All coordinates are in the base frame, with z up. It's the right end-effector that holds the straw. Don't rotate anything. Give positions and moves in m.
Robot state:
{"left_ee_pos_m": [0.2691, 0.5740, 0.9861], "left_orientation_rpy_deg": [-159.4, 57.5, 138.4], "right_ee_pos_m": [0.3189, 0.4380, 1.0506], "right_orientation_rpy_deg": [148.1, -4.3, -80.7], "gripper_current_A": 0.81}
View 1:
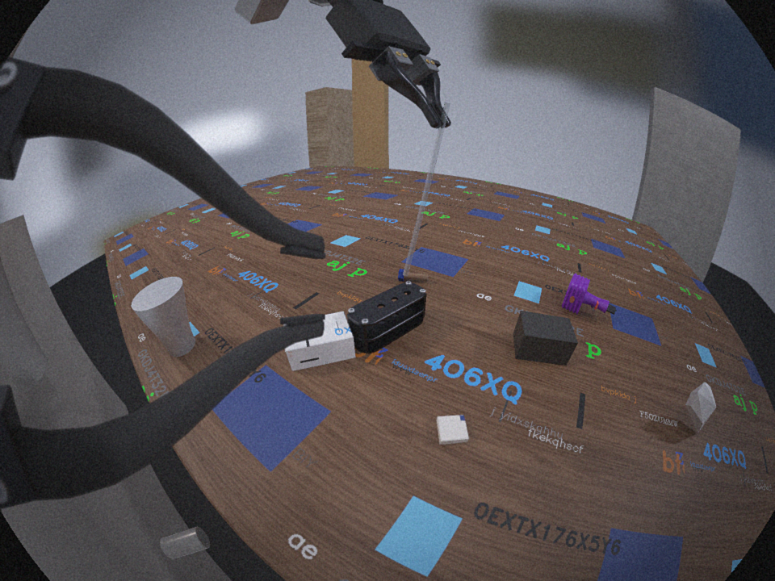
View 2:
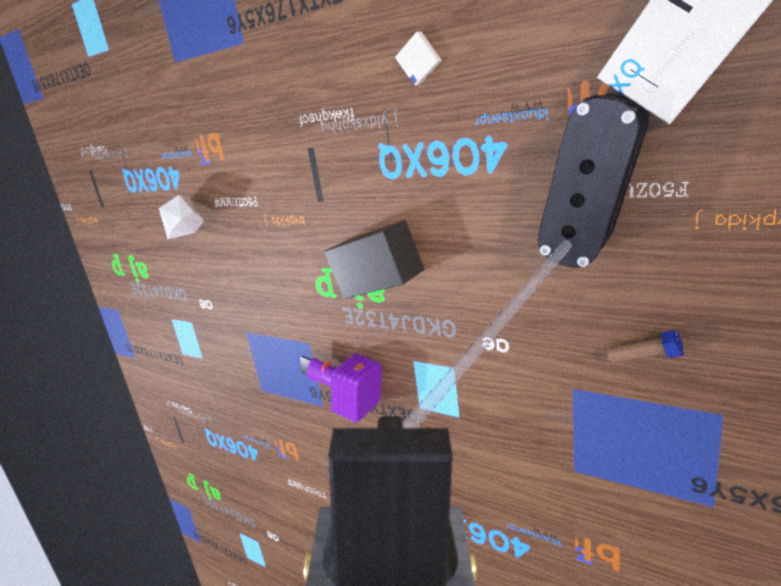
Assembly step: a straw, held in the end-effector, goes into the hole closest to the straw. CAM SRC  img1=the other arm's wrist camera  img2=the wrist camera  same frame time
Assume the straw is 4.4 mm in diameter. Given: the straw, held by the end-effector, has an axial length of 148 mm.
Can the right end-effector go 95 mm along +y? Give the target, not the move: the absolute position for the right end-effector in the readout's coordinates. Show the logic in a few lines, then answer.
Now at [0.3189, 0.4380, 1.0506]
Move by [0.0000, 0.0950, 0.0000]
x: 0.3189 + 0.0000 = 0.3189
y: 0.4380 + 0.0950 = 0.5330
z: 1.0506 + 0.0000 = 1.0506
=> [0.3189, 0.5330, 1.0506]
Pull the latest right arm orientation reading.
[148.1, -4.3, -80.7]
